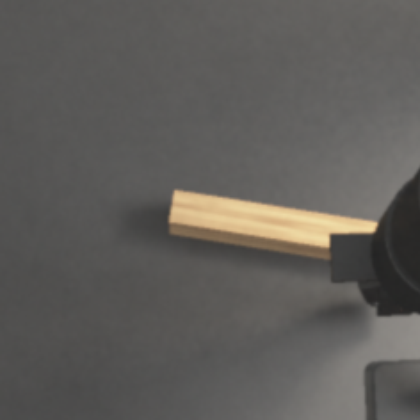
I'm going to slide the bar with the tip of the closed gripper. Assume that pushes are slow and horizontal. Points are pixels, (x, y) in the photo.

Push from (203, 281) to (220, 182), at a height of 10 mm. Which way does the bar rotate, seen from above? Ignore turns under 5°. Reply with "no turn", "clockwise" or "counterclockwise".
clockwise

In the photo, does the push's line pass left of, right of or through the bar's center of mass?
Left of it

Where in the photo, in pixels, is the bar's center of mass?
(285, 230)

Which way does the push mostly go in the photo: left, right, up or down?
up
